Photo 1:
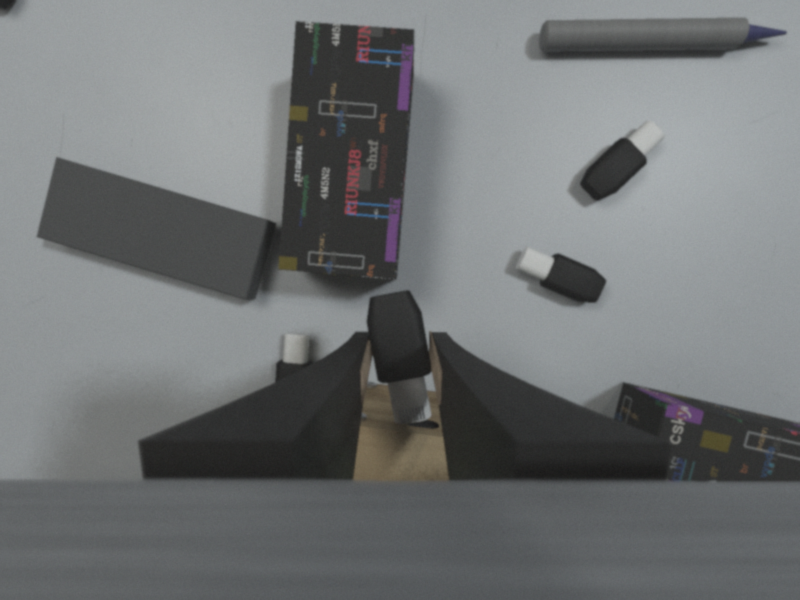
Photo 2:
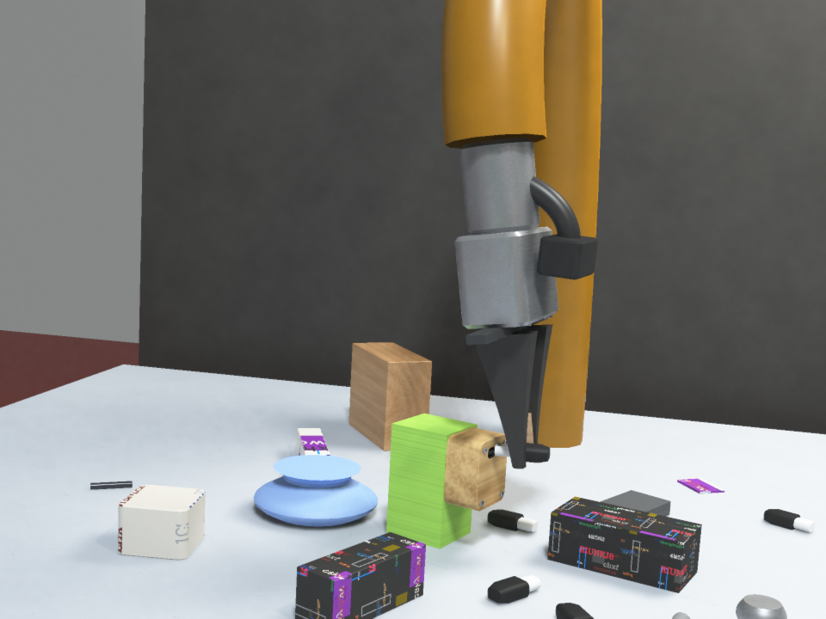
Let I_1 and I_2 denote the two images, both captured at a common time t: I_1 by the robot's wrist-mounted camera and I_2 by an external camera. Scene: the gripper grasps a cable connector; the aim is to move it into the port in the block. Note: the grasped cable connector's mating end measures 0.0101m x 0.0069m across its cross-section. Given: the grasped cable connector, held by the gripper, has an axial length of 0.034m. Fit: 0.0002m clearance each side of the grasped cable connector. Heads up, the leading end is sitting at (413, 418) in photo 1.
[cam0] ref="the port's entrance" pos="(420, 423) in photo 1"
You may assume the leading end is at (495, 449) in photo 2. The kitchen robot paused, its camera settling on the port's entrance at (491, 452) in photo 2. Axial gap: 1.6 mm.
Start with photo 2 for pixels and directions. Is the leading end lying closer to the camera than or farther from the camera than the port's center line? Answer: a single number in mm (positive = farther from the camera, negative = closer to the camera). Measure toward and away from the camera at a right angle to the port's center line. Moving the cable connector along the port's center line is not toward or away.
+1.7
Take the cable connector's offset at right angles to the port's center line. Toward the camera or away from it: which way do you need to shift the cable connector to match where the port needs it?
Toward
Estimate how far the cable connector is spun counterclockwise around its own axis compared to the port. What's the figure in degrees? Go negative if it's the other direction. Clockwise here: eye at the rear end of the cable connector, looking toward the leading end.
+2
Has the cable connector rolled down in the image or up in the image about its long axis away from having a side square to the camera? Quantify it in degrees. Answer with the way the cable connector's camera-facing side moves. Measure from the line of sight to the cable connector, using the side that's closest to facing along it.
Unclear from this view: somewhere between 13 deg down and 43 deg down. A closer look or another angle would help.
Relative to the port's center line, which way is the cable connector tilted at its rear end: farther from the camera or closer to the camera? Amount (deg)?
Farther, 16 deg
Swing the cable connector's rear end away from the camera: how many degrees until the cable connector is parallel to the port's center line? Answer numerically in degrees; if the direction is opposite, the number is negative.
-16
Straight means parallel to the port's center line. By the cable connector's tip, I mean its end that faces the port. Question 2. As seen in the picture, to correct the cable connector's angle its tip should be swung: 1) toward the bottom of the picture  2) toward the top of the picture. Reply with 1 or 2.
2
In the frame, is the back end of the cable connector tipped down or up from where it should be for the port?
up
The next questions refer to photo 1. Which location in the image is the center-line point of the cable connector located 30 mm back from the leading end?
(392, 309)
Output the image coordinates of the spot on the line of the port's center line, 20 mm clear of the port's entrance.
(430, 351)
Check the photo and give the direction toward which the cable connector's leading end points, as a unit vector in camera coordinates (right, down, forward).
[0.18, 0.98, 0.07]
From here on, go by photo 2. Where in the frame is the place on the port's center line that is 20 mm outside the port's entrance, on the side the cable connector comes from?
(519, 458)
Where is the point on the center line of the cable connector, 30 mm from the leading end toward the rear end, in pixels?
(542, 453)
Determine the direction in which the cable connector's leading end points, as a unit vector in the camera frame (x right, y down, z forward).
[-0.96, -0.06, 0.27]
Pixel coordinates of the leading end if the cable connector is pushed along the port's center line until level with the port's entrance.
(493, 448)
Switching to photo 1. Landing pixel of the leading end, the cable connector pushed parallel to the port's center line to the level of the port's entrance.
(412, 424)
